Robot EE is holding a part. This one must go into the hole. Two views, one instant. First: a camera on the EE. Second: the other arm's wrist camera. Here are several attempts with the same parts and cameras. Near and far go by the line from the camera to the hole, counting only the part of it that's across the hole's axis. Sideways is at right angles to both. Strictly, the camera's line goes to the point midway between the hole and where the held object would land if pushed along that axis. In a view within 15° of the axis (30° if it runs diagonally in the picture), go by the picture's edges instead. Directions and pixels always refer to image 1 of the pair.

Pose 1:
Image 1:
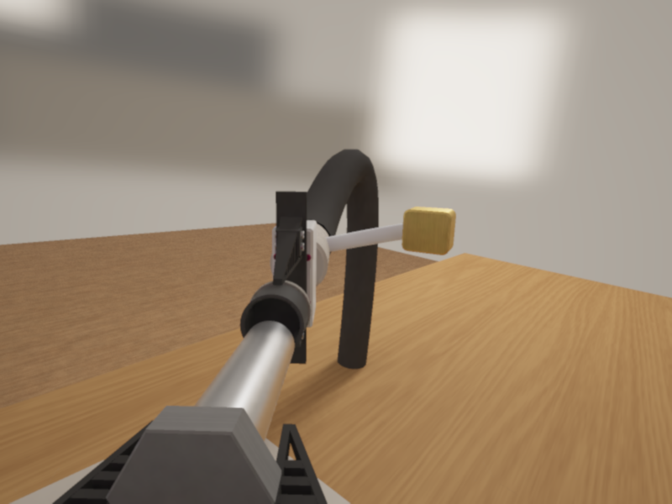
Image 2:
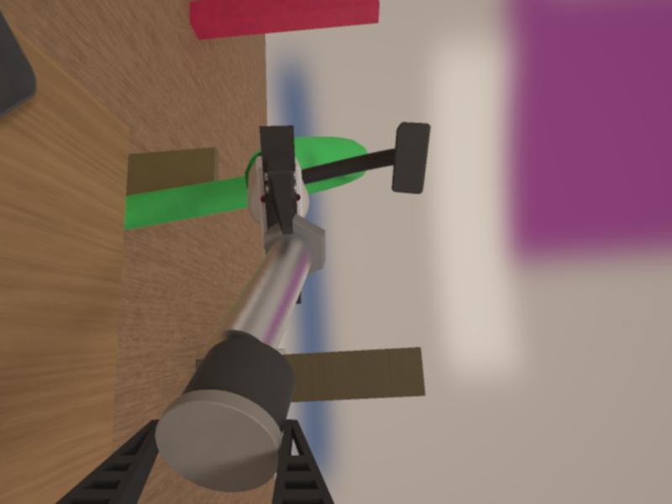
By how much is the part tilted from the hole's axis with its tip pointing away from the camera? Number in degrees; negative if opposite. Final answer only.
1
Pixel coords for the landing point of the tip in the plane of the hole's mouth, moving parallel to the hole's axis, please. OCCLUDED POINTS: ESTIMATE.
[272, 338]
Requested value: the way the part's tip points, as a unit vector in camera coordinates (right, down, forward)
[0.01, -0.11, 0.99]
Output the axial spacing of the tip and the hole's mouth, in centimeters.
0.92

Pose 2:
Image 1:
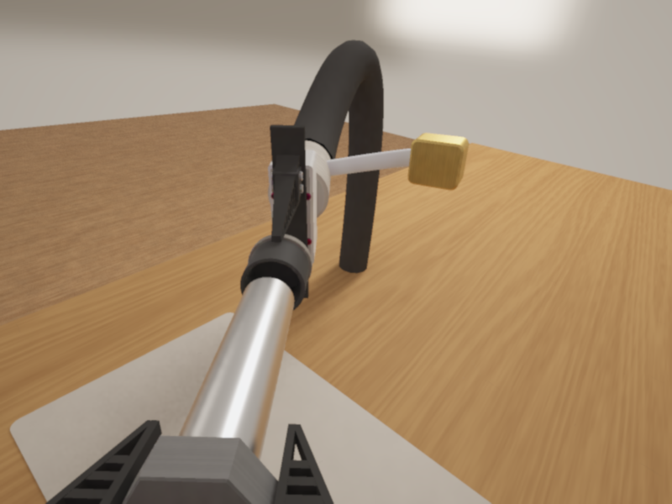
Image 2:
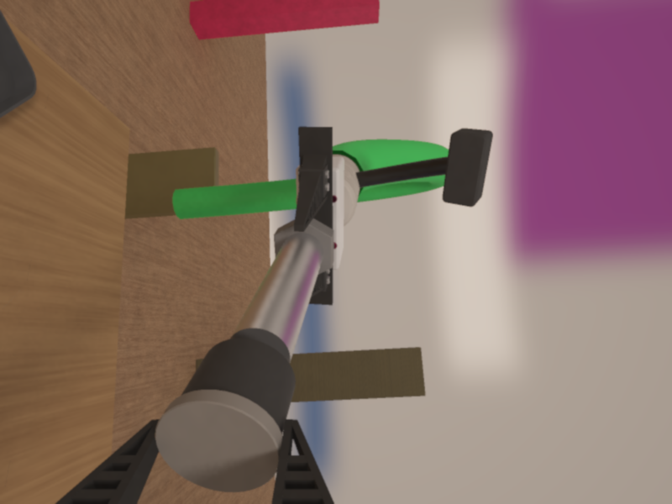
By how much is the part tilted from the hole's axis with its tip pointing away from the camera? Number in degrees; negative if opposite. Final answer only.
0
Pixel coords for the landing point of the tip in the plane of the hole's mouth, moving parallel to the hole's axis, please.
[272, 288]
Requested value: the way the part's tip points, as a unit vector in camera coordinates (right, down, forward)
[0.02, -0.41, 0.91]
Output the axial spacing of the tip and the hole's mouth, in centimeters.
1.16
